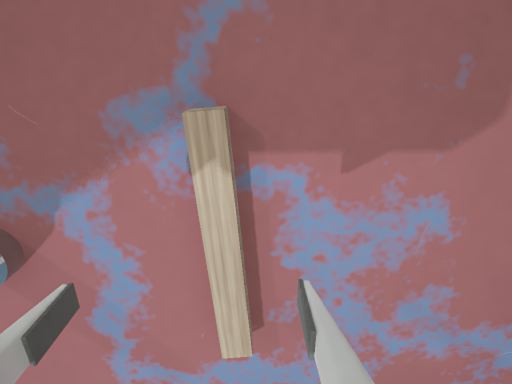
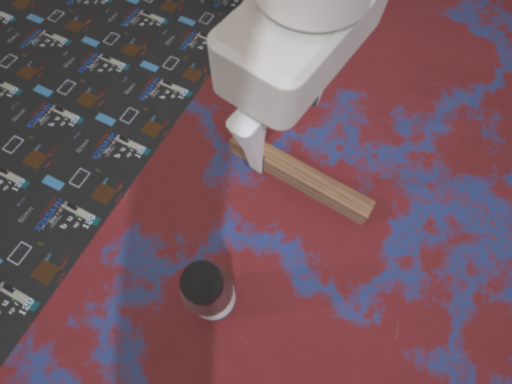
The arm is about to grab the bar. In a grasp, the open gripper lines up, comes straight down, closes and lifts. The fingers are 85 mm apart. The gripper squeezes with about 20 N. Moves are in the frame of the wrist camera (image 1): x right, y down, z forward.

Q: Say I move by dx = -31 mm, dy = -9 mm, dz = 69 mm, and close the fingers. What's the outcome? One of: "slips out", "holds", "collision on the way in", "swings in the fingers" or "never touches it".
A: collision on the way in
